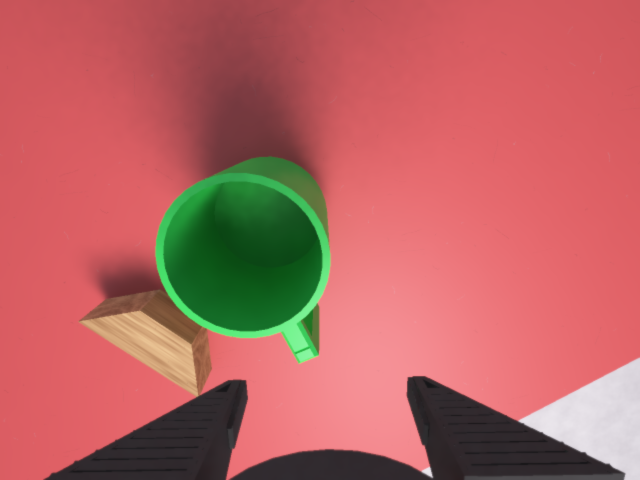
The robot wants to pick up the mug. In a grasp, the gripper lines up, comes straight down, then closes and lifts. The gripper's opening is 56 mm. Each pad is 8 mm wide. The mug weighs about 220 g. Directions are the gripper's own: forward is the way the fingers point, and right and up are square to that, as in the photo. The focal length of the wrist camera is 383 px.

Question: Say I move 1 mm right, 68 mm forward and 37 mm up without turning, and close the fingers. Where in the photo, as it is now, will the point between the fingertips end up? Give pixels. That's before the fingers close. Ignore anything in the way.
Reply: (325, 234)

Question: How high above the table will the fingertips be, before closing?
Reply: 70 mm

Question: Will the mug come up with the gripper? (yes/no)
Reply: yes

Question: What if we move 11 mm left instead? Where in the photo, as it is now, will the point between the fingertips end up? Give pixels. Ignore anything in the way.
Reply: (295, 388)

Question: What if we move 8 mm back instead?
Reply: (327, 403)

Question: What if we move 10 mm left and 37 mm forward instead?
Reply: (302, 332)

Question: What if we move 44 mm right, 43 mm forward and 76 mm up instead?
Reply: (432, 154)
